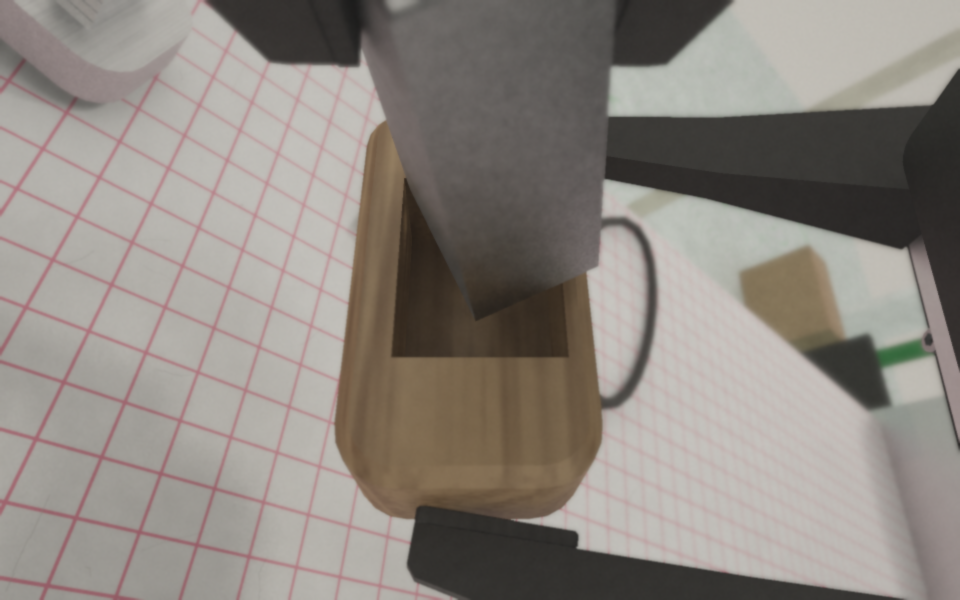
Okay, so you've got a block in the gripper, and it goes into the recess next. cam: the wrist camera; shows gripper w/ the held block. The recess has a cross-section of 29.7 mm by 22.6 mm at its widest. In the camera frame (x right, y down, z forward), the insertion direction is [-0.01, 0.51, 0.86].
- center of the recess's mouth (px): x=479, y=260
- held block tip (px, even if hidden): x=499, y=227
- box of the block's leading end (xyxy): [414, 148, 594, 318]
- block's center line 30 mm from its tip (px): x=468, y=47
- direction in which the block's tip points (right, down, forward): [0.13, 0.49, 0.86]
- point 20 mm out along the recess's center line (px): x=482, y=159
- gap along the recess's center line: 2 mm
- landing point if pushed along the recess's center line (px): x=498, y=235
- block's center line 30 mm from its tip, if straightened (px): x=511, y=43
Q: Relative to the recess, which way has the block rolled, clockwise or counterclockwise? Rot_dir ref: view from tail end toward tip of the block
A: counterclockwise
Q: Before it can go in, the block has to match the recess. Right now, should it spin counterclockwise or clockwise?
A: clockwise
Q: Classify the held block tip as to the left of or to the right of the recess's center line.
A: right
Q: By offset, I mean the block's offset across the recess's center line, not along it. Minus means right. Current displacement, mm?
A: -2 mm
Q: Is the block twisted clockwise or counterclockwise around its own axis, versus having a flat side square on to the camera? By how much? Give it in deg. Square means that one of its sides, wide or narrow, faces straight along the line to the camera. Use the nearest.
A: counterclockwise, 16.4°
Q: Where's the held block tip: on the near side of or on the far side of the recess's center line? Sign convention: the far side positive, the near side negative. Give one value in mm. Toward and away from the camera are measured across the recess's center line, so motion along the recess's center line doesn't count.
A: 4
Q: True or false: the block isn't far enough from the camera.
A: False
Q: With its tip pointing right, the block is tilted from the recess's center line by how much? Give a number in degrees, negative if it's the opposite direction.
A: 8.2
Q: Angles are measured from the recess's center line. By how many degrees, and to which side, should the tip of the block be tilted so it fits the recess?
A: 8.2° to the left
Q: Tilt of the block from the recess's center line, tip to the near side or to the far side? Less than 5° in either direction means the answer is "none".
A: none
